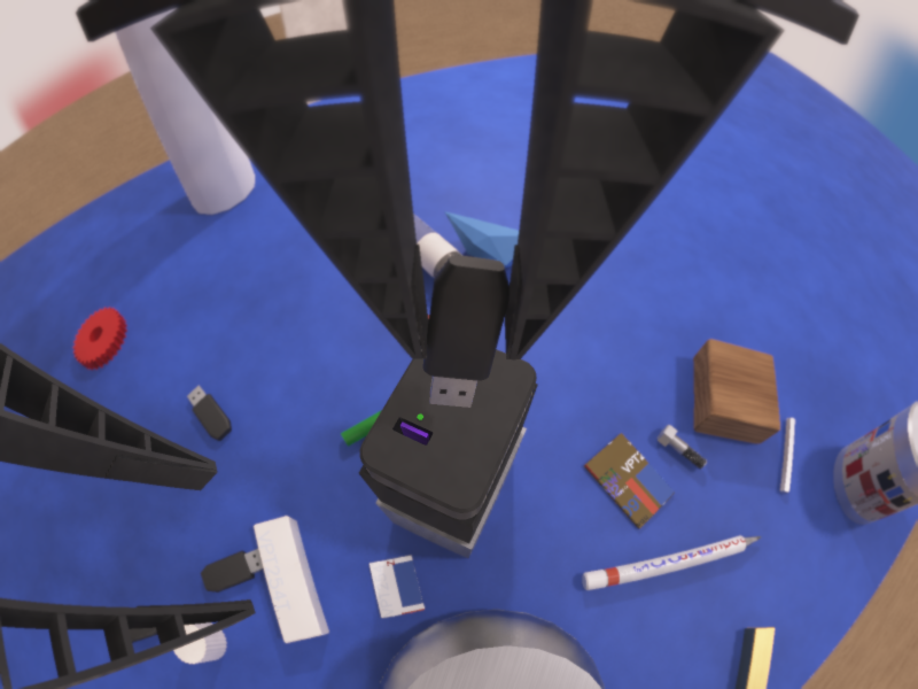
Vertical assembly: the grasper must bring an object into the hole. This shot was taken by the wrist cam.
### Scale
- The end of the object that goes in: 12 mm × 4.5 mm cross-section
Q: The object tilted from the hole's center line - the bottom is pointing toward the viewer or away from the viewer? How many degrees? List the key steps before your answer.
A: Bottom at x=450, y=400
30 mm back along its center line: x=466, y=316
If it were straight, that would be at x=448, y=345
The difference has a component of 30.5 px away from the viewer
At about 3.58 px/mm, that's 30.5 / 3.58 = 8.5 mm
Its top leans asin(8.5 / 30) = 16° that way, so its bottom points toward the viewer
So: 16° toward
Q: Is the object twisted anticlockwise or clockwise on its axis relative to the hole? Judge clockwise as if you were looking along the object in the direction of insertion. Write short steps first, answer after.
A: Across its bottom, its midline runs from x=429, y=398 to x=470, y=402
Matched to the hole, that would run from x=431, y=392 to x=469, y=408
So it's rolled about 24° anticlockwise
So: Anticlockwise
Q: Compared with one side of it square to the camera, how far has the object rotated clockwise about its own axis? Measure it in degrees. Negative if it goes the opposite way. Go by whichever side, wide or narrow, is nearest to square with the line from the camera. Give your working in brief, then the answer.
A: Across its bottom, its midline runs from x=429, y=398 to x=470, y=402
Square to the camera, that would run from x=429, y=396 to x=470, y=404
So it's rolled about 8° anticlockwise
So: -8
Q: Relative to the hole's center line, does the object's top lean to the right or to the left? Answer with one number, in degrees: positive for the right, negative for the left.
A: 11
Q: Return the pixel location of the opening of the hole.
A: x=412, y=431
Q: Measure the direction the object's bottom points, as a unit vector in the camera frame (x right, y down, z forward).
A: [-0.15, 0.76, 0.63]
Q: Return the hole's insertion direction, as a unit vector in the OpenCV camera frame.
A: [0.00, 0.53, 0.85]
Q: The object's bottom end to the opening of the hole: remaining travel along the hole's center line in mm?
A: 18.7 mm
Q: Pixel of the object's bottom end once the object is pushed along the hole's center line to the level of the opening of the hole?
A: x=451, y=424
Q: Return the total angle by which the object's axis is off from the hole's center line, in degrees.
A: 20
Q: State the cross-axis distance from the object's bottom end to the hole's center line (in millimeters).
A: 12.6
